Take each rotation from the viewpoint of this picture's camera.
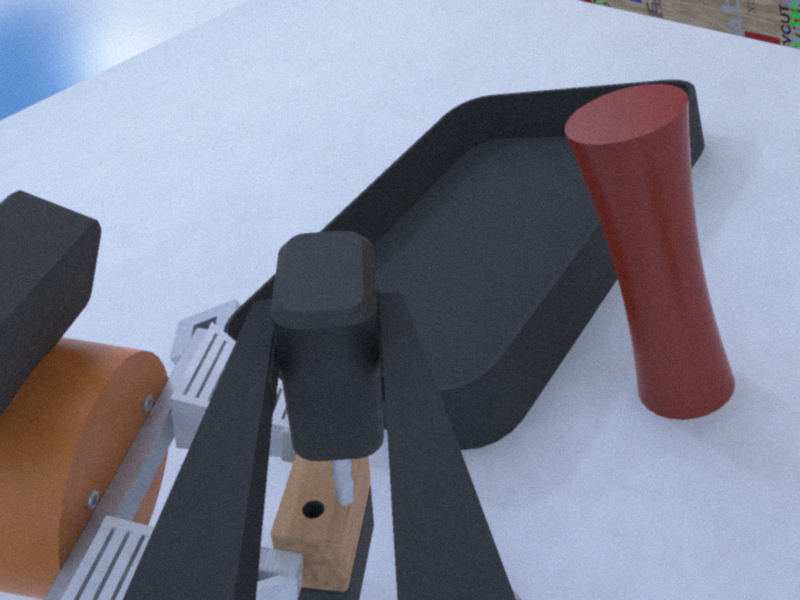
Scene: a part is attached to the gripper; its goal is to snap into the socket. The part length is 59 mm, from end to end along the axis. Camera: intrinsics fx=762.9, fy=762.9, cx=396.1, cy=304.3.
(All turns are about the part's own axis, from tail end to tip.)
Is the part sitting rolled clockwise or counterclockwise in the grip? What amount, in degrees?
0 degrees
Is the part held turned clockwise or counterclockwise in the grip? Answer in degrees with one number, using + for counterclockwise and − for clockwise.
0
